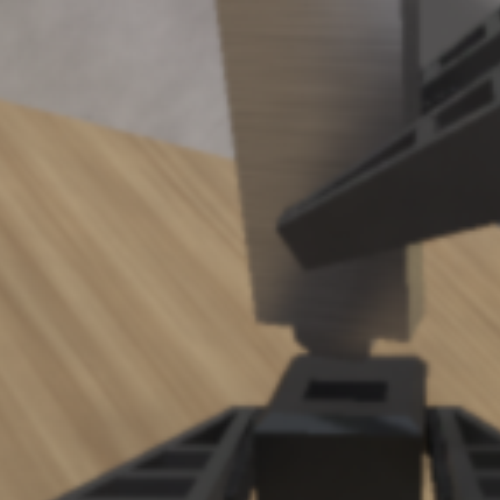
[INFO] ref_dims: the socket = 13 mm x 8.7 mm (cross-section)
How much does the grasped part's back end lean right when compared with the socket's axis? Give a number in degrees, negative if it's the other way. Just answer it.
-3
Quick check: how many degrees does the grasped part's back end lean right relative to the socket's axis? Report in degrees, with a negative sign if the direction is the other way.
-3
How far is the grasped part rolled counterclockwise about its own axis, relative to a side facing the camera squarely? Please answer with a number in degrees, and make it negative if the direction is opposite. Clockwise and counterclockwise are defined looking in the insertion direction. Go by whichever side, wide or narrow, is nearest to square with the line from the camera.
-22
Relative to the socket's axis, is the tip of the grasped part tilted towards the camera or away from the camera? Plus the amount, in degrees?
14 degrees away
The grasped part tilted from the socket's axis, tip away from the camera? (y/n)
yes
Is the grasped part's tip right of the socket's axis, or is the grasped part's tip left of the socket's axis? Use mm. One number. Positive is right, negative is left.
-0.6
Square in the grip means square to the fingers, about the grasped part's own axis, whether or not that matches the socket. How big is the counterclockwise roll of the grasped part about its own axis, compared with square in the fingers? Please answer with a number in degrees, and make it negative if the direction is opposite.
-13
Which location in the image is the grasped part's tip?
[342, 349]
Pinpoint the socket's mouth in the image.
[346, 390]
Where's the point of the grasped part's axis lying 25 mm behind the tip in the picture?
[331, 200]
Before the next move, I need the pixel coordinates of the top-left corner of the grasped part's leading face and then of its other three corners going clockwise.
[323, 337], [373, 344], [362, 362], [310, 355]
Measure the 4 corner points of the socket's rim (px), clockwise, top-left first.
[309, 380], [388, 382], [385, 402], [301, 399]
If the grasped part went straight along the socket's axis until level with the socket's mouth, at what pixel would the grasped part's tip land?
[342, 393]
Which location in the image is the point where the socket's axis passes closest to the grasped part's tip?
[345, 347]
